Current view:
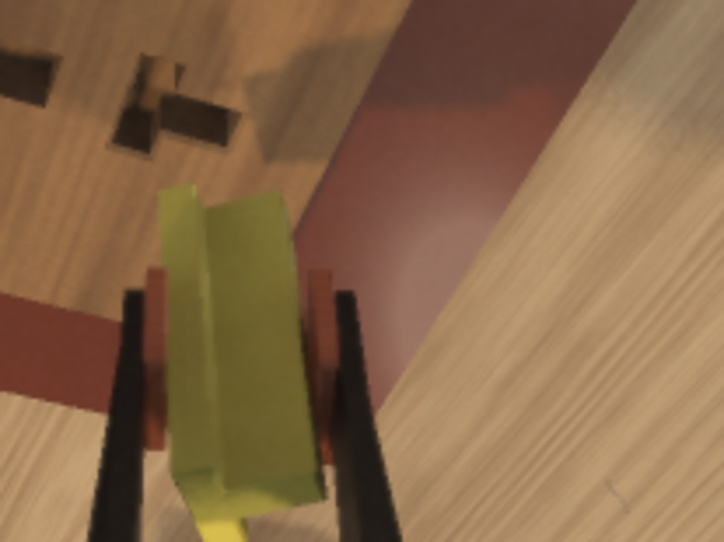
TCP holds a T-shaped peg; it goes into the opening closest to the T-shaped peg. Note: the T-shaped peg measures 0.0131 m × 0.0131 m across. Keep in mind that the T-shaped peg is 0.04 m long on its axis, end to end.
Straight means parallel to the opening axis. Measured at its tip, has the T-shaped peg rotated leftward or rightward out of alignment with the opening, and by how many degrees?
Leftward, 3°
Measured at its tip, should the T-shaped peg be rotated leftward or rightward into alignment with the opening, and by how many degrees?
Rightward, 3°
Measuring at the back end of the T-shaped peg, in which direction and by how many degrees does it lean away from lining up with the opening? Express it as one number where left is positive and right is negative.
-3°
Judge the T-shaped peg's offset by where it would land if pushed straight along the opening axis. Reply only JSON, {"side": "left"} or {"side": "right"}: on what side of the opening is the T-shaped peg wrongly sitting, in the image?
{"side": "right"}
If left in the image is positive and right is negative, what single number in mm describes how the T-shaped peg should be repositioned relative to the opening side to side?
+5.6 mm
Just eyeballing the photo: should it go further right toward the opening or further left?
It should go further left.
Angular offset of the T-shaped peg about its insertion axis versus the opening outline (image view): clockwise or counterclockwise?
counterclockwise
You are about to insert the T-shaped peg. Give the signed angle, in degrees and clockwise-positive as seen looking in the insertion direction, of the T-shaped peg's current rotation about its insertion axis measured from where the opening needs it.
-35°
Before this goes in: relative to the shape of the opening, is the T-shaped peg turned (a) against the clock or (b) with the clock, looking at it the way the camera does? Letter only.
a
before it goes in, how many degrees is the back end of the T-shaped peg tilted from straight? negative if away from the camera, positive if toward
-4°
